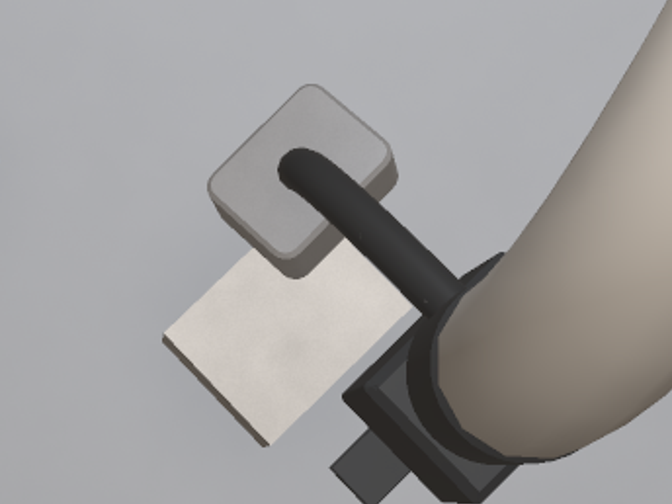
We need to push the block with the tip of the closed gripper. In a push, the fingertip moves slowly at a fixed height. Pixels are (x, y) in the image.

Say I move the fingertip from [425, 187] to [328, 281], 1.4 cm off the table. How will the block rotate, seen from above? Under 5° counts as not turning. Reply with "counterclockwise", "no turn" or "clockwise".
no turn
